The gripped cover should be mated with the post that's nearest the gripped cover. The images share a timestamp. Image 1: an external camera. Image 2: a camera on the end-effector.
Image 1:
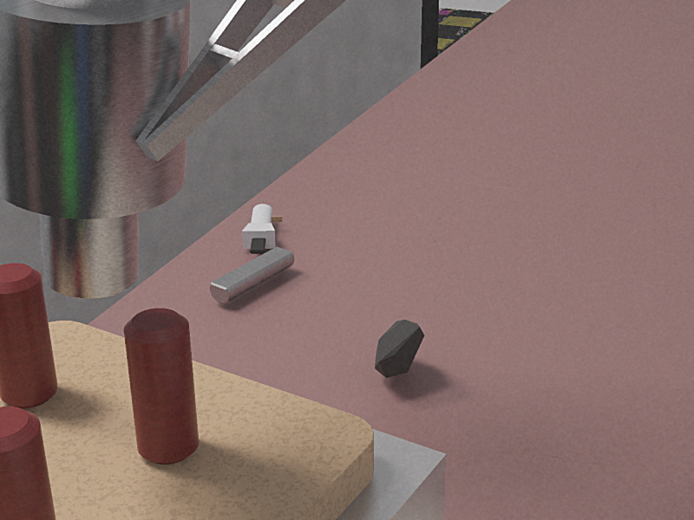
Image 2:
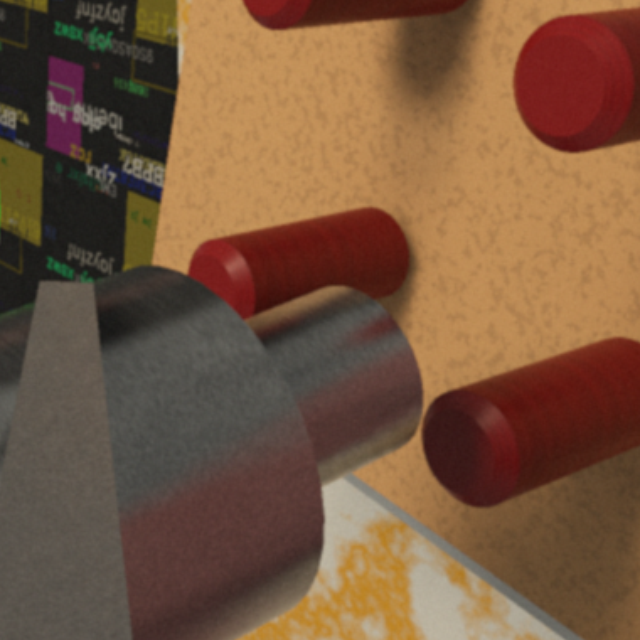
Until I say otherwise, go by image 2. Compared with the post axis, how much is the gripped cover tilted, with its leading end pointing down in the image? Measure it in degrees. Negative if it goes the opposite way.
-5

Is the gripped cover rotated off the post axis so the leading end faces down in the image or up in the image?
up

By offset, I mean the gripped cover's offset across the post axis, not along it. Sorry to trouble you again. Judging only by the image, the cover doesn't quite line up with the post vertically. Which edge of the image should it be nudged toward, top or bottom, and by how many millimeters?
Bottom, 13.0 mm

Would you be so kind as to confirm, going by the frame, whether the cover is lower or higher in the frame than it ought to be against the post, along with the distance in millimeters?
Higher, 13.0 mm

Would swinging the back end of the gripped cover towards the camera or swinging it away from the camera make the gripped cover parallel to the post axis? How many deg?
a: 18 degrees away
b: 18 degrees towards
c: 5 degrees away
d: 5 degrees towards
d
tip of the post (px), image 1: x=155, y=319
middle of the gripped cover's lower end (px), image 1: x=90, y=274
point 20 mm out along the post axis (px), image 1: x=147, y=239
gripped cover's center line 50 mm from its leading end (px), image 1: x=86, y=57
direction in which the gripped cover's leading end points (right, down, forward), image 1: [-0.10, 0.85, 0.51]
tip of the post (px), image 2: x=457, y=452
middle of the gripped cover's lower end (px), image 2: x=358, y=368
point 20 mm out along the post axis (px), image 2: x=341, y=496
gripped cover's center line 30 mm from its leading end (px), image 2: x=154, y=460
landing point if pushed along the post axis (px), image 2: x=428, y=347
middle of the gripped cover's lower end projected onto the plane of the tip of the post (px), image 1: x=96, y=322

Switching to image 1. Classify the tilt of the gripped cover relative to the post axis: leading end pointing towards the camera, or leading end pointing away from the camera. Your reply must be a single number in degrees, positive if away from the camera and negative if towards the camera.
5

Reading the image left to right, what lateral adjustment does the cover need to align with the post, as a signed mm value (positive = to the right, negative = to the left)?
+13.0 mm
